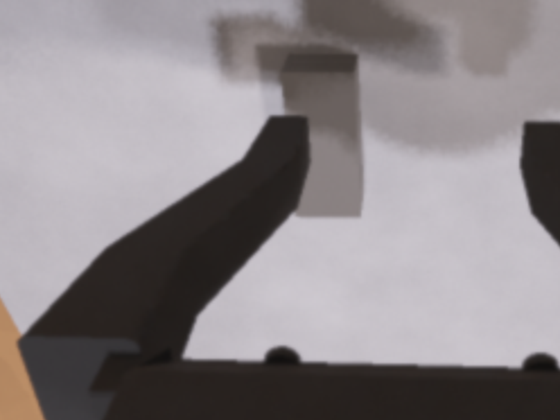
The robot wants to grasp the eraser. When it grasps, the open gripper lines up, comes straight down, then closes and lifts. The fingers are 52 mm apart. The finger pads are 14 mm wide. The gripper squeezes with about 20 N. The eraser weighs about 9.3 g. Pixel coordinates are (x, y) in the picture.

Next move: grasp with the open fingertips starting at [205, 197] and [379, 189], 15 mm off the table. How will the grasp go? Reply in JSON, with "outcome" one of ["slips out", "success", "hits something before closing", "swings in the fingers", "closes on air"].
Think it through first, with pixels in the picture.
Way in: clear.
Between the pads: nothing. They close 4 mm short of it.
Answer: {"outcome": "closes on air"}
